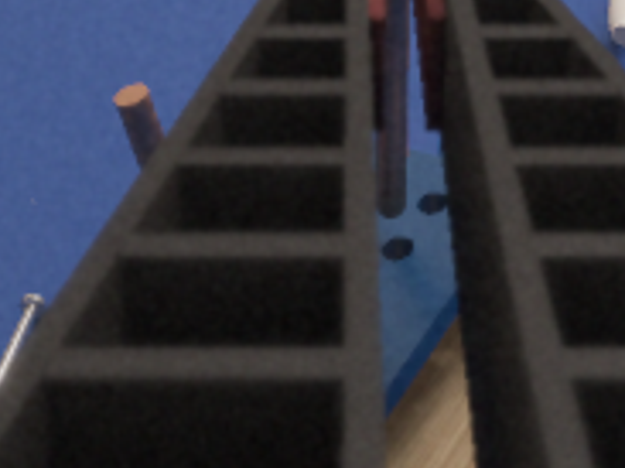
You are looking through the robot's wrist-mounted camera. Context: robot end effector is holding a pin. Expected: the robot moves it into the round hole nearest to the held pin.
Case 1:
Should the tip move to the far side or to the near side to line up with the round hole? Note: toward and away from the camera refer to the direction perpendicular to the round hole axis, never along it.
Near side

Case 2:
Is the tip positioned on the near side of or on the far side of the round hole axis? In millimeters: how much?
Far side, 3.3 mm

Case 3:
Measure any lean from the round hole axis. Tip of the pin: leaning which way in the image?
Left

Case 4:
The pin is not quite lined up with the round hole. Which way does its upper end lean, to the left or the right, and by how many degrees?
To the right, 14°

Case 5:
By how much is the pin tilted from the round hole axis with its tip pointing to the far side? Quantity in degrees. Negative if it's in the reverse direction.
-1

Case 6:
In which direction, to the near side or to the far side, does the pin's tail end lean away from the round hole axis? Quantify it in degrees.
Far side, 1°

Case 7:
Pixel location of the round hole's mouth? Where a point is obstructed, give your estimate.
(397, 248)

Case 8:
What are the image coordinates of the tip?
(390, 215)

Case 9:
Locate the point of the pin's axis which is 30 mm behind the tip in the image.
(392, 52)

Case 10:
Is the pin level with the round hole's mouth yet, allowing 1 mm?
No

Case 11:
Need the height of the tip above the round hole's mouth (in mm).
4.0 mm

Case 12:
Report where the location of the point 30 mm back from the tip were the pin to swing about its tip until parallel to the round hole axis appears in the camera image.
(348, 63)

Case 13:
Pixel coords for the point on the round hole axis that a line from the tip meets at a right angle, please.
(392, 229)
